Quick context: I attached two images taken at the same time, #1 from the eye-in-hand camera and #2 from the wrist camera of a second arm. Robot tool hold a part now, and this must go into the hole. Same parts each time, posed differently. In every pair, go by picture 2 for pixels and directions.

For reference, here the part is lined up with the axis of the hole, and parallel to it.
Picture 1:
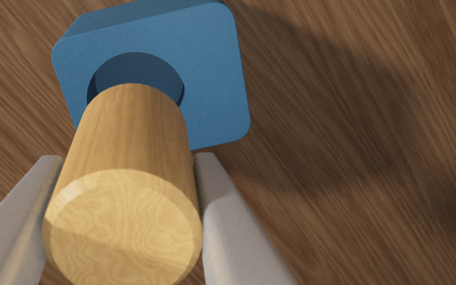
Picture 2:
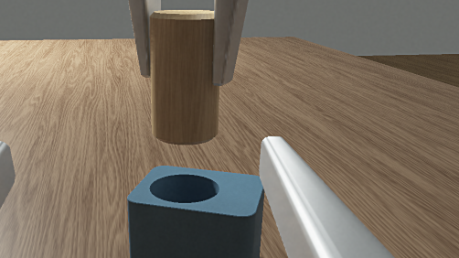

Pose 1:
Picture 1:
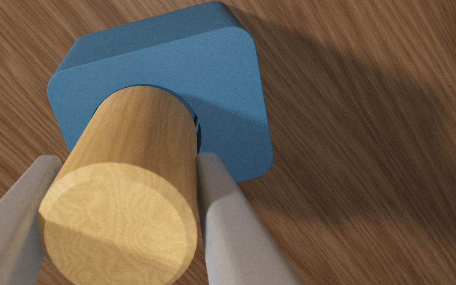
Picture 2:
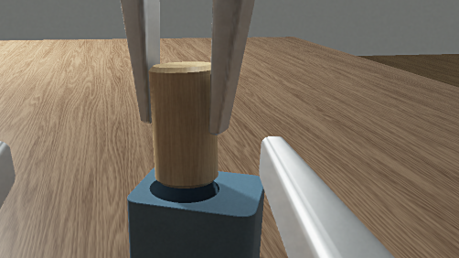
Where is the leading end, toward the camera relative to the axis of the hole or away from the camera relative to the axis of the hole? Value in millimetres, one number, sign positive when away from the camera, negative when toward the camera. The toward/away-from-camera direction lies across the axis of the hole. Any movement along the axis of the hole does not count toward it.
2.4

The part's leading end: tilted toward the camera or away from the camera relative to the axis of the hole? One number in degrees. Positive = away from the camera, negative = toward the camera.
-4.2

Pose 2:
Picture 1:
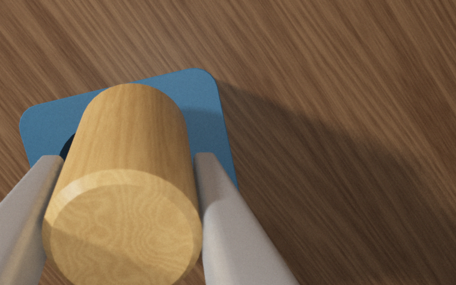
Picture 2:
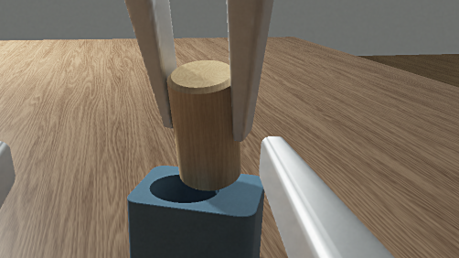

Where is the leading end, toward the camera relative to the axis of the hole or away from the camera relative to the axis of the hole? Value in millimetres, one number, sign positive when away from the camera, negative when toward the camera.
9.1

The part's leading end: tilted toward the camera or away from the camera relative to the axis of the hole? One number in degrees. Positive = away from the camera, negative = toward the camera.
14.7
